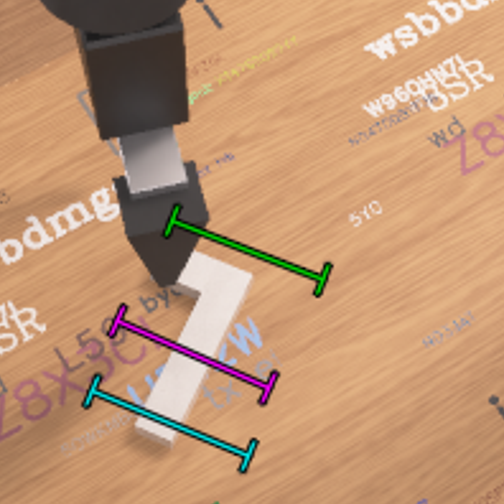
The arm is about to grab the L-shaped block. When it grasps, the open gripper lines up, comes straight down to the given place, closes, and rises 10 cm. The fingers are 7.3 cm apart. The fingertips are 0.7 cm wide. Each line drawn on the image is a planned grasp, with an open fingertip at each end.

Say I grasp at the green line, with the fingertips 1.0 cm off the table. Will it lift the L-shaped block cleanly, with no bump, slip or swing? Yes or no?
No
